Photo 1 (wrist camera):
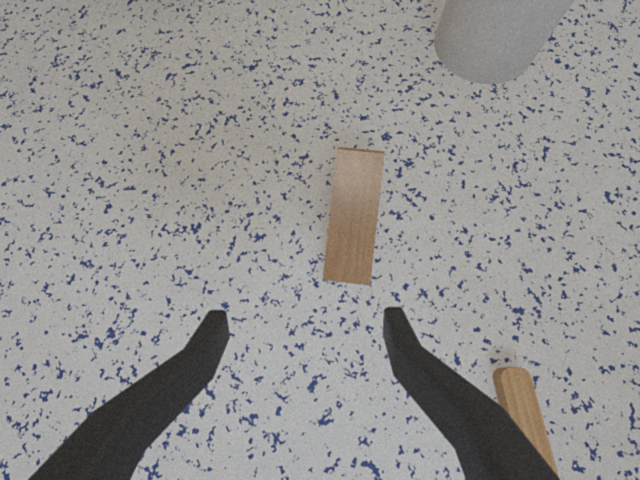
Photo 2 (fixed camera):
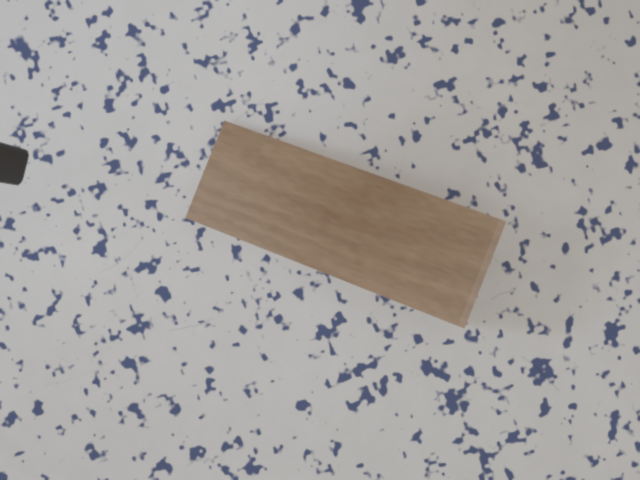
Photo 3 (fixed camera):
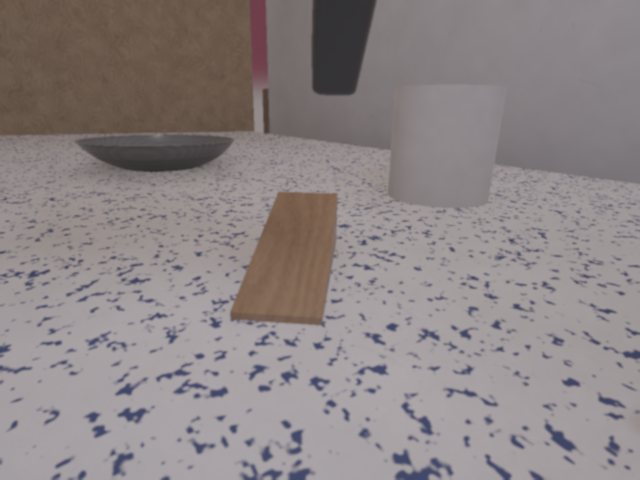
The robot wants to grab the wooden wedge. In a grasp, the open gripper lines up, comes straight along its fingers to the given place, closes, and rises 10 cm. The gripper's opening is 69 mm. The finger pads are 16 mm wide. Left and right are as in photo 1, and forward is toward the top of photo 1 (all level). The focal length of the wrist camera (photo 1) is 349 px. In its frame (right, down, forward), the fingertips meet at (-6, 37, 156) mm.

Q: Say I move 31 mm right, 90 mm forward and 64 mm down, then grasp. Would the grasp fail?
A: No

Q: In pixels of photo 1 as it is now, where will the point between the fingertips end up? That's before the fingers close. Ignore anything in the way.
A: (356, 200)
